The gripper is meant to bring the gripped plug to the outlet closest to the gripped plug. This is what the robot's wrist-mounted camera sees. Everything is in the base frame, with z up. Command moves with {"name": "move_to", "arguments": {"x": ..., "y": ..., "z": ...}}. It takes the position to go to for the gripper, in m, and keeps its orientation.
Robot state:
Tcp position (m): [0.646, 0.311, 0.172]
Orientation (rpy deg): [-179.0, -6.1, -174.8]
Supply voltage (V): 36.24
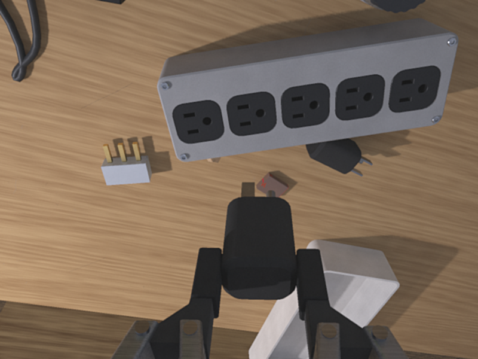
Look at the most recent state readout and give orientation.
[-179.0, -6.1, -174.8]
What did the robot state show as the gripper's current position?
[0.646, 0.311, 0.172]
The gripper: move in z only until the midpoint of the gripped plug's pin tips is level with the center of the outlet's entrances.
{"name": "move_to", "arguments": {"x": 0.646, "y": 0.311, "z": 0.087}}
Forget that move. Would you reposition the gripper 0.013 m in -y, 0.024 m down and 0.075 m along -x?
{"name": "move_to", "arguments": {"x": 0.571, "y": 0.298, "z": 0.148}}
